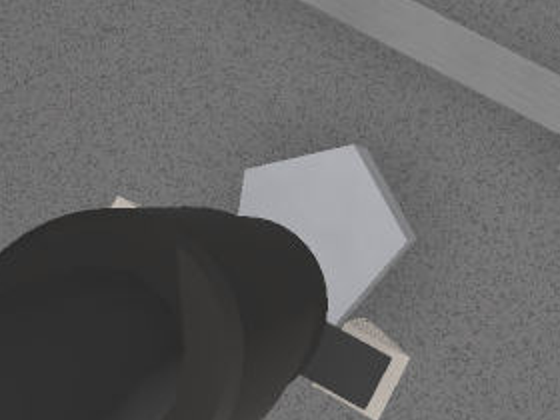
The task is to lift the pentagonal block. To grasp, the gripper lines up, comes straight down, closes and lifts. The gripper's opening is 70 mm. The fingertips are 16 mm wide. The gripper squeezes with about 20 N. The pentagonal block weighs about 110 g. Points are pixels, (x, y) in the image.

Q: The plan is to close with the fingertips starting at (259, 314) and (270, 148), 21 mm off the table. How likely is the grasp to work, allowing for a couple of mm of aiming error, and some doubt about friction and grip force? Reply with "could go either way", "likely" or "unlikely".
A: likely
